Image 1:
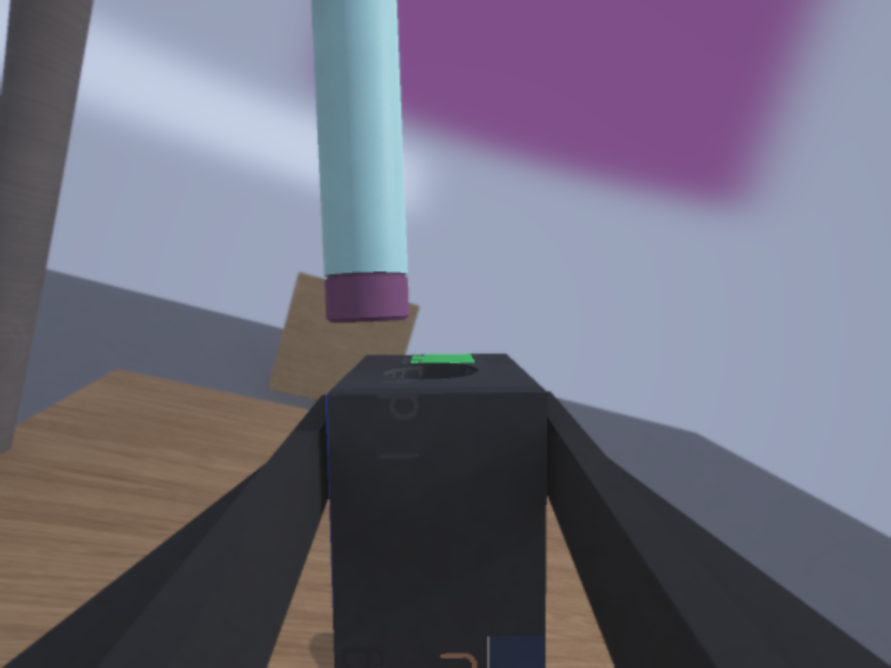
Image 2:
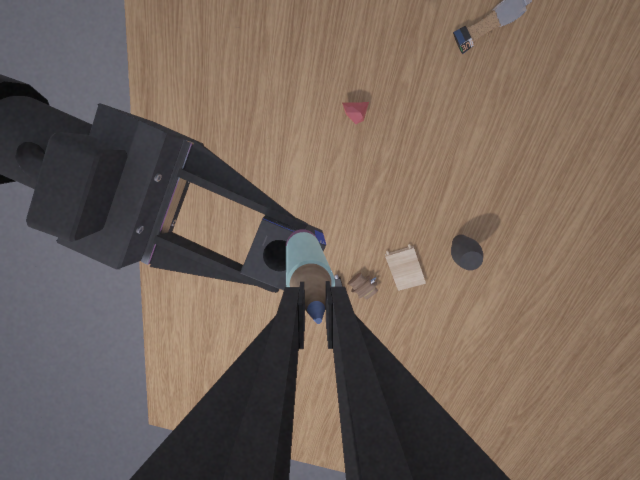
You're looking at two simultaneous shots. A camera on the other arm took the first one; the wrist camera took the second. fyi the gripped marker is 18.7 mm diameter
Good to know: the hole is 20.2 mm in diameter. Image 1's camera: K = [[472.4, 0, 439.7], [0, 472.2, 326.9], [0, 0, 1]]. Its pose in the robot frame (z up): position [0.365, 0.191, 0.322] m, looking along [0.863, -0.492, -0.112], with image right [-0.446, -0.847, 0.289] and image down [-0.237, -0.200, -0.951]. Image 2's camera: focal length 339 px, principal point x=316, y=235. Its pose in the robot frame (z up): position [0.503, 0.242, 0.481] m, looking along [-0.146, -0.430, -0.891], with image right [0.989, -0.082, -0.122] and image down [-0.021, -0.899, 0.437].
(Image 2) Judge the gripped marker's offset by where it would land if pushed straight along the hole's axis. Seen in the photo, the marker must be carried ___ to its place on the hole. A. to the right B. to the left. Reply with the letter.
B
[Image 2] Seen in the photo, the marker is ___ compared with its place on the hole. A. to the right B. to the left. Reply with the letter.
A
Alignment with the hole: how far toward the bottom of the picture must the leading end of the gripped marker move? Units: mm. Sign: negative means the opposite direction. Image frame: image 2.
9
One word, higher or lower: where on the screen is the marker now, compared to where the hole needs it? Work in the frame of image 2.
higher
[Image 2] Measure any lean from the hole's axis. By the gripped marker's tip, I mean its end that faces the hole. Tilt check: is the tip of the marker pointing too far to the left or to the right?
left
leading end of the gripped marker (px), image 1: x=368, y=321
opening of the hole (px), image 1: x=429, y=370
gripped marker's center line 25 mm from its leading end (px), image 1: x=363, y=210
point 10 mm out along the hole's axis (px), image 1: x=429, y=322
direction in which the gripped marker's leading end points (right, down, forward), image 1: [0.04, 1.00, 0.04]
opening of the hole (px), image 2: x=279, y=255
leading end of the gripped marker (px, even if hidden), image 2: x=302, y=244
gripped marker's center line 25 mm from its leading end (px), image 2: x=304, y=254
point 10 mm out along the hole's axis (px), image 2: x=278, y=259
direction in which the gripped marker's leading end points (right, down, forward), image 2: [-0.08, -0.18, 0.98]
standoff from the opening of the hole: 10 mm
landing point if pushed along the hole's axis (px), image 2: x=302, y=241
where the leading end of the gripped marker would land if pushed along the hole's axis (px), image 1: x=369, y=363
